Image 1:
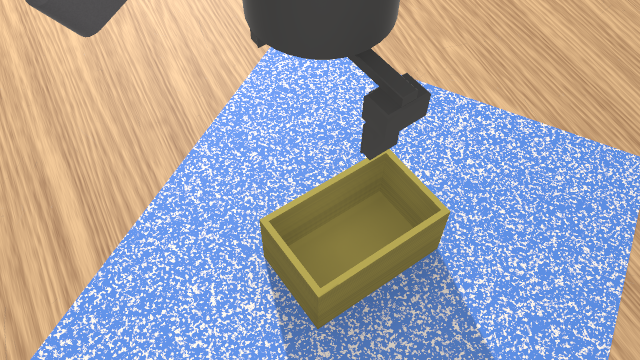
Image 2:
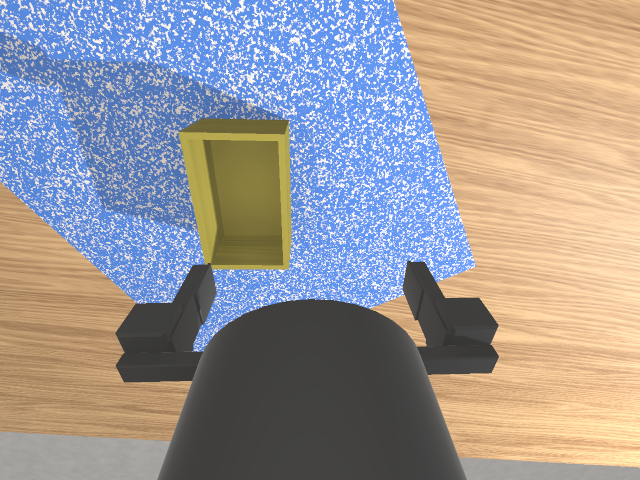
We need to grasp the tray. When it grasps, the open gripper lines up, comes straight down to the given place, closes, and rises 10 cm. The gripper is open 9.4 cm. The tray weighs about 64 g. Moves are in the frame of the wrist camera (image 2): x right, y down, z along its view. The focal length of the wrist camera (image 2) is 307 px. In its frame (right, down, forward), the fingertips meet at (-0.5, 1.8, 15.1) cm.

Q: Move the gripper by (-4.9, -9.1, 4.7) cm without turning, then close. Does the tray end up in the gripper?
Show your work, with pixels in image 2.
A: Open fingertips: (163, 127) and (309, 127)
Their height above the table: 2.4 cm
Way in: clear.
The fingers overlap it by 2.2 cm from their tips.
Width at the pads: 6.0 cm
Once gripped, the pads press on it head-on.
Weight: about 64 g
Center of mass: (247, 193), 4.6 cm horizontally from the middle of where it's gripped
The pads can hold that.
Answer: Yes.
